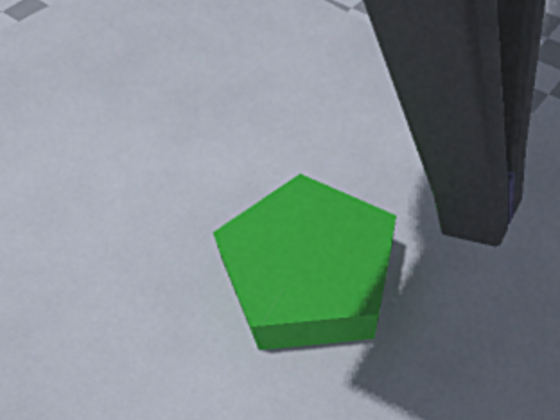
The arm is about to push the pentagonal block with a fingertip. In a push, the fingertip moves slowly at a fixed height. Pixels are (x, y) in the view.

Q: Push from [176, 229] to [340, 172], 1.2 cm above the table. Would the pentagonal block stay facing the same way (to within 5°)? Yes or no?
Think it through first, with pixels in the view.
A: In the view, it goes mostly right.
The center of mass is at [308, 262]. Projected to the push's height, it's at [308, 257].
The push's line passes above the center of mass.
Pushing right, above the center of mass, turns it clockwise.
Answer: No
